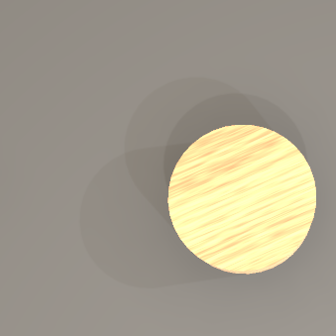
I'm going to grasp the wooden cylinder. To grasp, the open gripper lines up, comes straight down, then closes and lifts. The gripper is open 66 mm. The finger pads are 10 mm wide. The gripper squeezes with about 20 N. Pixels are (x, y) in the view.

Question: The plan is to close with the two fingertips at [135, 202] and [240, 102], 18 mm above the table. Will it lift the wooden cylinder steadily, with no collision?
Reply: No.
